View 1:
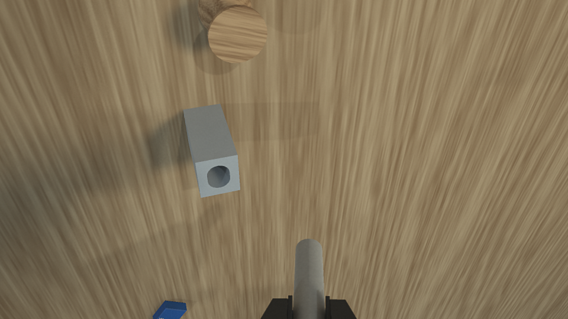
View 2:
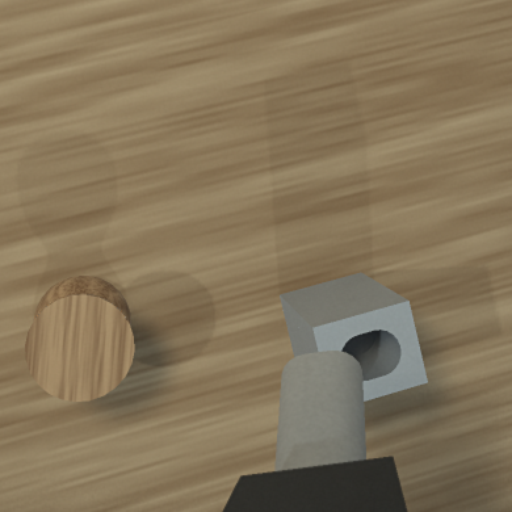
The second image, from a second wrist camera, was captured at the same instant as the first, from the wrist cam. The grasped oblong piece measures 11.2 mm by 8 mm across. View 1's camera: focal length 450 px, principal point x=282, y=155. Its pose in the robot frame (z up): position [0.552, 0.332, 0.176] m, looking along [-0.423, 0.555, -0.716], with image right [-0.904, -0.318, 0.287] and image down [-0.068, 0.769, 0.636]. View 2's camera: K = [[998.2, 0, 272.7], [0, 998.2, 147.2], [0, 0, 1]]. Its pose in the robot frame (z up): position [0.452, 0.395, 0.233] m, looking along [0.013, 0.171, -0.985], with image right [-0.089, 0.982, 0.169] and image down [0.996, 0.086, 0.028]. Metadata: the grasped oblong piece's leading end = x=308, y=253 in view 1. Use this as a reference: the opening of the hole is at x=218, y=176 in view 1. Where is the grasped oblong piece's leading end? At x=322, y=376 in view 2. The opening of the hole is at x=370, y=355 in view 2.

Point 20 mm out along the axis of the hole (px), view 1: x=228, y=211
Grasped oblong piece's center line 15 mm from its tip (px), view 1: x=308, y=287
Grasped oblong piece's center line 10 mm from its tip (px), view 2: x=321, y=424
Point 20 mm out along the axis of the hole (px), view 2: x=400, y=381
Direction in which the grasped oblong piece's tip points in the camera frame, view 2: [0.05, -0.41, 0.91]
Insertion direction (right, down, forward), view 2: [-0.17, -0.03, 0.99]
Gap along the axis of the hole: 61.6 mm
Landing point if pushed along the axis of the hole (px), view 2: x=254, y=297
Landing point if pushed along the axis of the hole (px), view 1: x=258, y=132
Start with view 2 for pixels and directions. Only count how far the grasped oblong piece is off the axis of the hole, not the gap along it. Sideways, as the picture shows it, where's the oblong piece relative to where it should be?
Too far left
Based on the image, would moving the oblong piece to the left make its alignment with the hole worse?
Yes
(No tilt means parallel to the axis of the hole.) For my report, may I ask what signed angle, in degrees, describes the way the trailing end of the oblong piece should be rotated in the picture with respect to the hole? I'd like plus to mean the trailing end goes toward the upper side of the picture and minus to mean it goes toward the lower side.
+23°
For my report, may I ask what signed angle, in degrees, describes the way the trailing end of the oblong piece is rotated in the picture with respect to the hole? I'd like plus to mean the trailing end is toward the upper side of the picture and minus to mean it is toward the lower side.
-23°
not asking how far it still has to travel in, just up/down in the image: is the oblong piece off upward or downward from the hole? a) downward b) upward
b
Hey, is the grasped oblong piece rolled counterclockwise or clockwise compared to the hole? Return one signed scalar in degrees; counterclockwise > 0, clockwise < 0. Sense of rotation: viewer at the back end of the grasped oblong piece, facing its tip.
0
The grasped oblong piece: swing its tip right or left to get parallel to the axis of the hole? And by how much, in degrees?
Left, 12°
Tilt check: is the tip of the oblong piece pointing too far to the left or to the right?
right
